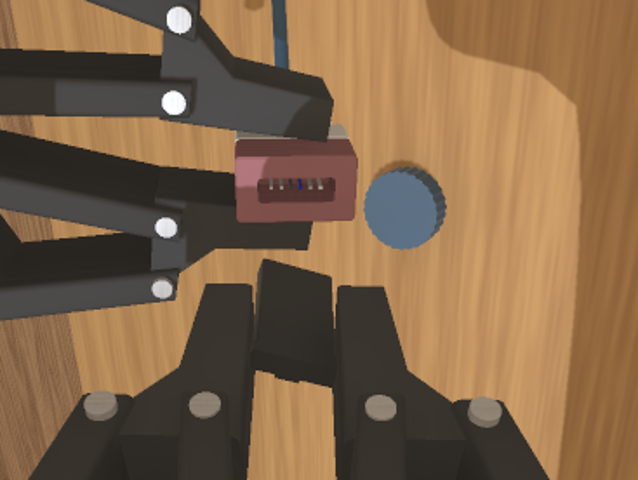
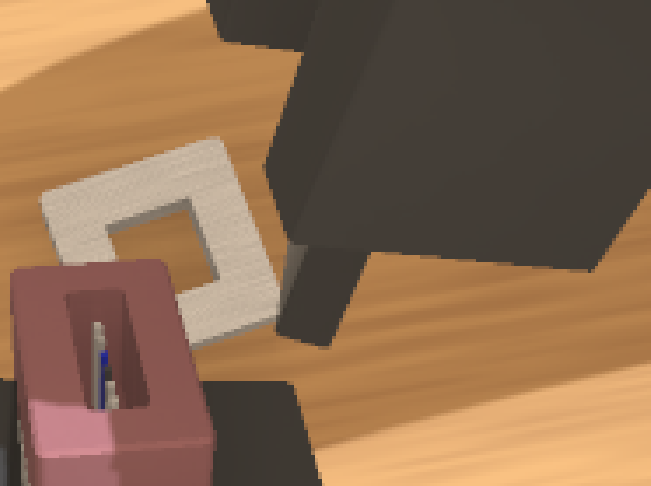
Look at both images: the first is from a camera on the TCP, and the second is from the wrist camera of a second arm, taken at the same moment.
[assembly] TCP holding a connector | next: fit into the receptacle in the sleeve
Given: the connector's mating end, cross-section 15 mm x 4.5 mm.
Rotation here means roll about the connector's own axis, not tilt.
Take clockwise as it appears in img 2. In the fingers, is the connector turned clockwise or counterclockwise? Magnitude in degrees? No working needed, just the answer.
Clockwise, 18°
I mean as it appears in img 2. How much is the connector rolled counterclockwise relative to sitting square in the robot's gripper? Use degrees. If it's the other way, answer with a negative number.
-18
